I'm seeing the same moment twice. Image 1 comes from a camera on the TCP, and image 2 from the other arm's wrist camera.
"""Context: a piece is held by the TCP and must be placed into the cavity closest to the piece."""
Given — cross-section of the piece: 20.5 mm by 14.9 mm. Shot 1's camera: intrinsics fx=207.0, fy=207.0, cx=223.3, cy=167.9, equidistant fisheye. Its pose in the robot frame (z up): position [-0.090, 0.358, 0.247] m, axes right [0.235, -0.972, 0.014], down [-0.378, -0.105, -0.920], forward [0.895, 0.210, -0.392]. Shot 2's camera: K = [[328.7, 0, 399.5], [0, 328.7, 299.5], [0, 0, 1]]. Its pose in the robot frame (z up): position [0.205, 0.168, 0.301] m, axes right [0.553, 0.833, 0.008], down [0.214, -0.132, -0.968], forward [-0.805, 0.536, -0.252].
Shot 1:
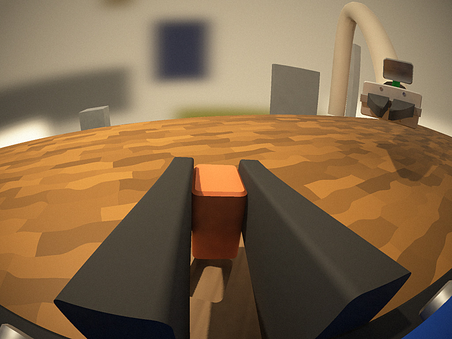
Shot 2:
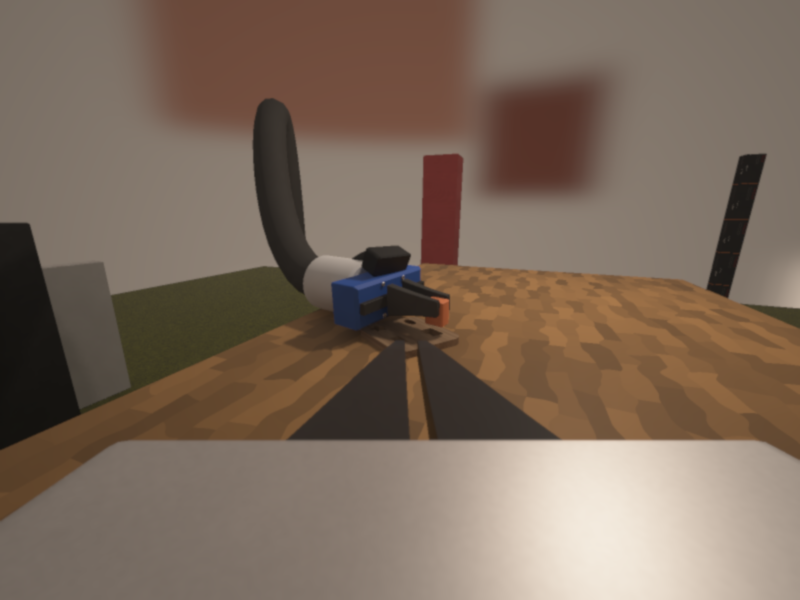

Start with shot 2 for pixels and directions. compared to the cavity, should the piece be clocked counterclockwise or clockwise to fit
clockwise
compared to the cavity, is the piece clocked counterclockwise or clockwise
counterclockwise
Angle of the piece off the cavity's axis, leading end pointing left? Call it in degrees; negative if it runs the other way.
-1.5
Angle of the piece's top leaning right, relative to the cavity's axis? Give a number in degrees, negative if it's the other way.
-1.5
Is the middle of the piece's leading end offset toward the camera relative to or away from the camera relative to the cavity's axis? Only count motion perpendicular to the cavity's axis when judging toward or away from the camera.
toward
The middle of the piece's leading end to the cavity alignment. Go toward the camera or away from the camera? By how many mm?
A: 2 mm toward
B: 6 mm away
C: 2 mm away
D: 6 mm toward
B
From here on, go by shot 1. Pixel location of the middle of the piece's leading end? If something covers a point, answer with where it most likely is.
(213,239)
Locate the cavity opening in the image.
(207,276)
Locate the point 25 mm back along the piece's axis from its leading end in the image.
(217,177)
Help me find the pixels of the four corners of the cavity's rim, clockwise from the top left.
(197,252), (234,259), (221,304), (177,292)
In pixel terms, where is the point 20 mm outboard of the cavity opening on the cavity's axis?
(205,237)
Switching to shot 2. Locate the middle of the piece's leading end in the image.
(436,323)
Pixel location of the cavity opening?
(431,332)
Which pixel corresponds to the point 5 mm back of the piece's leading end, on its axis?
(436,318)
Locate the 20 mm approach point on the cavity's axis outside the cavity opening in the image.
(432,313)
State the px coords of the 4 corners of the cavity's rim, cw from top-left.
(419,330), (431,327), (444,333), (432,336)
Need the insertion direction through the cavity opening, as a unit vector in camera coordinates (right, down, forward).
[-0.01, 0.97, 0.25]
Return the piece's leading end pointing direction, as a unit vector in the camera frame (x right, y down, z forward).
[0.02, 0.95, 0.30]
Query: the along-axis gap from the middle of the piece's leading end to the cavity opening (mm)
12 mm
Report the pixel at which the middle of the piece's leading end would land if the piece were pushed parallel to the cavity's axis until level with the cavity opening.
(436,334)
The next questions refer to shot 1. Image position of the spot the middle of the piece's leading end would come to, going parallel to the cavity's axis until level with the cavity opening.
(214,260)
